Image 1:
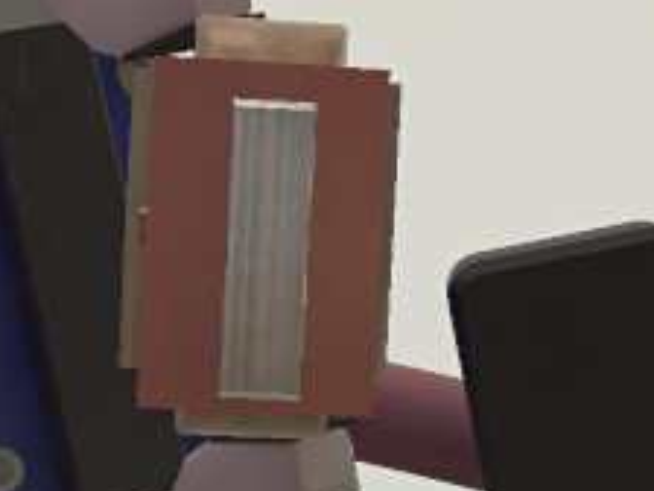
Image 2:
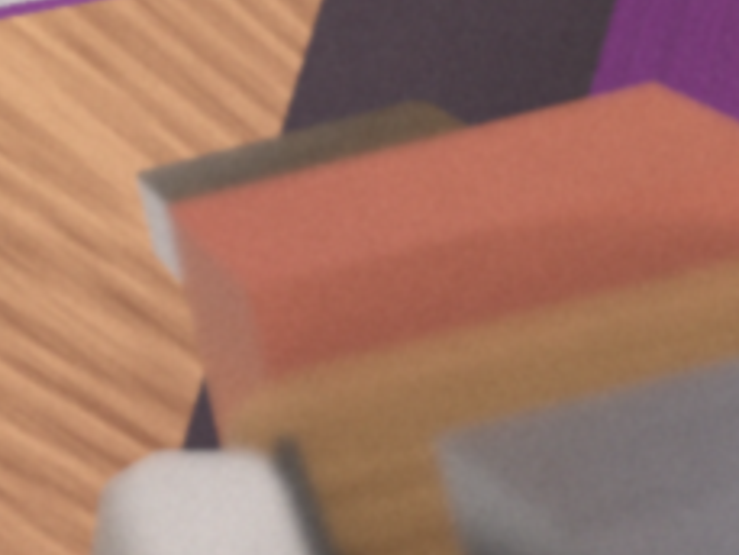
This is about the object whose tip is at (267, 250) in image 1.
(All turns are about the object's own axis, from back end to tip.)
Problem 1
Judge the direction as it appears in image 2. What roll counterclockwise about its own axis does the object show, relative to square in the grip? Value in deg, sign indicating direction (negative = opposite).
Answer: 16

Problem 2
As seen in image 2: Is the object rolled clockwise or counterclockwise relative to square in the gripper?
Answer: Counterclockwise
